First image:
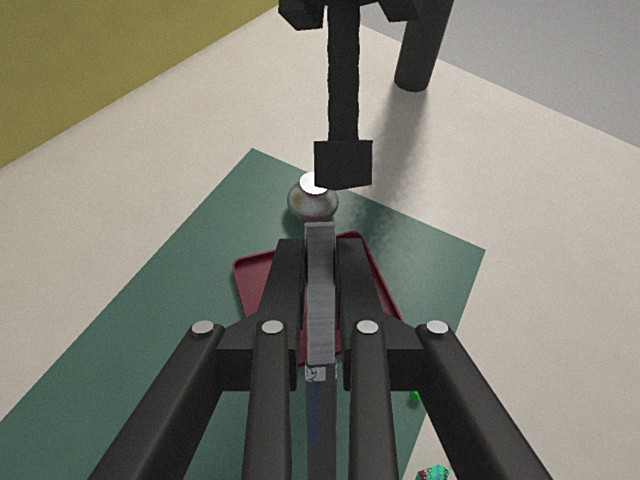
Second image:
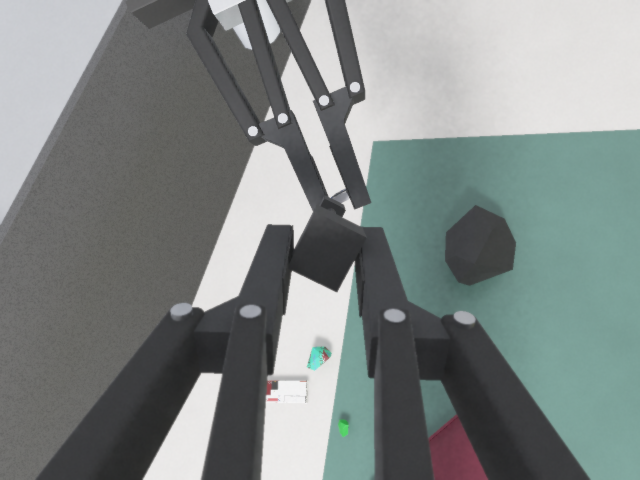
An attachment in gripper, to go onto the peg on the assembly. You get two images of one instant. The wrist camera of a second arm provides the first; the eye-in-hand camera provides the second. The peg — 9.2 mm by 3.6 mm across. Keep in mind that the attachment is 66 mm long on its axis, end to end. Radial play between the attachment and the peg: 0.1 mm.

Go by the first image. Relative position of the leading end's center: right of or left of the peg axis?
Right
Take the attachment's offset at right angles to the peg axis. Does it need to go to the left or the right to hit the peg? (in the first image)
left
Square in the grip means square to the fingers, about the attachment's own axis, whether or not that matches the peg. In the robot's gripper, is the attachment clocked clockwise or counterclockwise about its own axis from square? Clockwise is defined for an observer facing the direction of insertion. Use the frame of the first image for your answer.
Clockwise
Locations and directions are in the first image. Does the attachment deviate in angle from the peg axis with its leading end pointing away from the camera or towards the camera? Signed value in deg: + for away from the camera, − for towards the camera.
-6
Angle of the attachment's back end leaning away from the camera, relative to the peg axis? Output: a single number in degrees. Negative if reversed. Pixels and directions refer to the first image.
6
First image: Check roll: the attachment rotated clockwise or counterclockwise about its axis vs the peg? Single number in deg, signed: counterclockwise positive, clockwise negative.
35
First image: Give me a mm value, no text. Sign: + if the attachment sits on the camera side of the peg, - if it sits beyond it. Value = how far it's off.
-4.2
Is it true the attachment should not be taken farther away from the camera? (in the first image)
Yes
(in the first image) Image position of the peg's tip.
(319, 224)
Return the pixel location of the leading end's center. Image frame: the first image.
(343, 186)
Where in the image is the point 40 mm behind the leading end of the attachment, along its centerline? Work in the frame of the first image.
(343, 41)
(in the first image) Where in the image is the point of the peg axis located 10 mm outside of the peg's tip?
(319, 191)
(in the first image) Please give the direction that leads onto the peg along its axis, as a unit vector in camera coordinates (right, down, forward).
[0.01, 0.93, 0.37]
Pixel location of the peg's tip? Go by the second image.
(339, 200)
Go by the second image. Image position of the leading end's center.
(326, 215)
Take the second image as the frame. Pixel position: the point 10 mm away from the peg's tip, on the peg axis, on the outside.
(338, 200)
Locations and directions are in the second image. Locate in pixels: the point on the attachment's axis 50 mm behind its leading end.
(326, 240)
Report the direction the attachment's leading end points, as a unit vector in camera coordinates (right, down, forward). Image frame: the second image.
[0.02, -0.21, 0.98]
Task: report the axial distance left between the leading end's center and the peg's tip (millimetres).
10.6 mm
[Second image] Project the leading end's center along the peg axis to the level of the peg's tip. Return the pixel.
(327, 214)
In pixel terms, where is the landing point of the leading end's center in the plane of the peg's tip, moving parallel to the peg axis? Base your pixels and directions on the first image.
(342, 219)
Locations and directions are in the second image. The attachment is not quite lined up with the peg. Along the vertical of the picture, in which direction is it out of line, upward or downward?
Downward
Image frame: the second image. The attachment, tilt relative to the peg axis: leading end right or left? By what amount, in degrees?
Left, 2°
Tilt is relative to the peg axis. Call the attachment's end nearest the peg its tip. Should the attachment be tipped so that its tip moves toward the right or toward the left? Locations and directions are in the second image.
Its tip should move toward the right.
